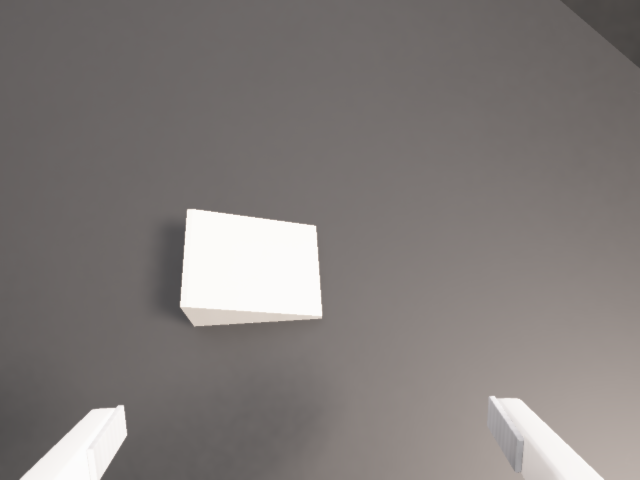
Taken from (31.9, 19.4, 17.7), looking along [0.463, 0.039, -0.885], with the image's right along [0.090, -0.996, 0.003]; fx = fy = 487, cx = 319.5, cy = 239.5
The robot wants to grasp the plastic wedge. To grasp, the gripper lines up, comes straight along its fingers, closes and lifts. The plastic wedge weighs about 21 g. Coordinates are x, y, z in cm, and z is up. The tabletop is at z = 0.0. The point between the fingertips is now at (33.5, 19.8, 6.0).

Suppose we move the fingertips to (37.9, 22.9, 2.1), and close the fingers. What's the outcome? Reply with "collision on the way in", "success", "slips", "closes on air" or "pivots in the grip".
slips

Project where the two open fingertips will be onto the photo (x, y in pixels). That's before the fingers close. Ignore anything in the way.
(110, 292) and (352, 287)
